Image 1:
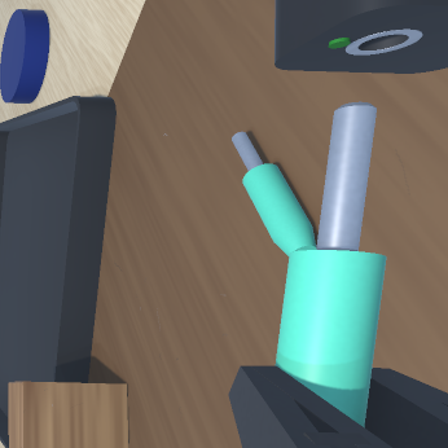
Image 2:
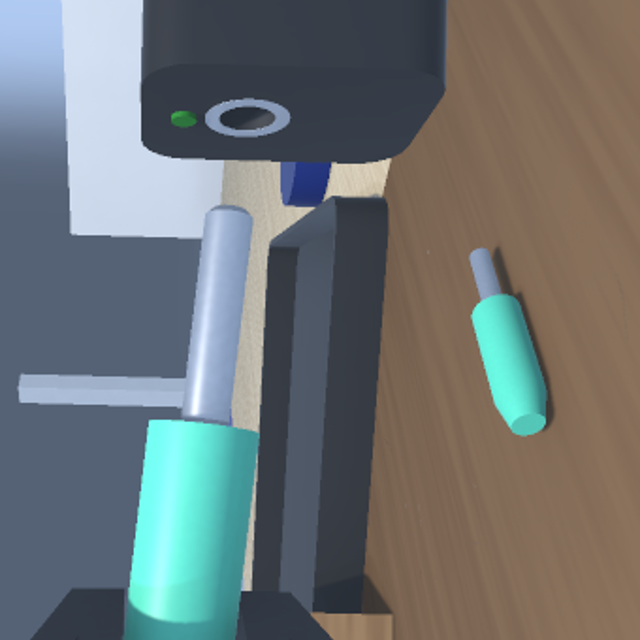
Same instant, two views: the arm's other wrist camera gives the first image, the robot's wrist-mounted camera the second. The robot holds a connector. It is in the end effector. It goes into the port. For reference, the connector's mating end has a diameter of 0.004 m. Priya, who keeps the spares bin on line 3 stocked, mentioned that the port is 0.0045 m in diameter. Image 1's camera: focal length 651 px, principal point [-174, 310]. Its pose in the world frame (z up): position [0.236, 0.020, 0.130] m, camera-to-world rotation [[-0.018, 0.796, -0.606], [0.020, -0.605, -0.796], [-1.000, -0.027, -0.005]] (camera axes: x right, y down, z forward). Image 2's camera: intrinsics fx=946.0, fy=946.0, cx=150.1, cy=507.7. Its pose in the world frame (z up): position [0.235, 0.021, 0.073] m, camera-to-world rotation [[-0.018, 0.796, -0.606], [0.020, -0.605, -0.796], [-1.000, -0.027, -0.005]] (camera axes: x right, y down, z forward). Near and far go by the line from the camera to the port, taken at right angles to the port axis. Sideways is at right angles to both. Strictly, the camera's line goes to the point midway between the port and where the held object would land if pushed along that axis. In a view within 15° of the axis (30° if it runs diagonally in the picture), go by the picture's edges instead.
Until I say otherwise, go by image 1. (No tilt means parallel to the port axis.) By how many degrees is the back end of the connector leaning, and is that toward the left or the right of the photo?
5°, toward the left.

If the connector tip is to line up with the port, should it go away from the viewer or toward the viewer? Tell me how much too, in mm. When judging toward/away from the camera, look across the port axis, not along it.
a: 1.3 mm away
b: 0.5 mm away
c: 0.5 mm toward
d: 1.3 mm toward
d

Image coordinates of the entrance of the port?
[382, 42]

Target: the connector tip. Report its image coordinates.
[355, 105]

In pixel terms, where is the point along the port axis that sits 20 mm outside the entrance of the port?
[381, 214]

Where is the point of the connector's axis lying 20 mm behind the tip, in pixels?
[334, 271]

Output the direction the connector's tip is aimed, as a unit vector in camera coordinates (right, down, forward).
[0.12, -0.99, -0.02]

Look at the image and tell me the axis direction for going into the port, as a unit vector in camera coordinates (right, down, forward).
[0.03, -1.00, 0.02]

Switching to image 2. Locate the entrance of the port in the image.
[247, 118]

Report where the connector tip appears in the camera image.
[230, 210]

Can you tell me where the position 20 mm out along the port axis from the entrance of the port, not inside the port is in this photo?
[241, 368]

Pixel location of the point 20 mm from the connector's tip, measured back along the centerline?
[201, 451]

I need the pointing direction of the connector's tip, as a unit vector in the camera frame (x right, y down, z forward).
[0.12, -0.99, -0.02]

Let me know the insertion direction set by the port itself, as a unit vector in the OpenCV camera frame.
[0.03, -1.00, 0.02]

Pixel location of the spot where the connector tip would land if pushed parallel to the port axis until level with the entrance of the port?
[232, 131]

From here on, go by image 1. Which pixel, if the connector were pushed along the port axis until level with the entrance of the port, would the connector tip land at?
[356, 51]

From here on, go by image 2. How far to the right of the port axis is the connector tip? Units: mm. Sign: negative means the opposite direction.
-1.2

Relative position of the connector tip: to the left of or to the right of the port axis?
left
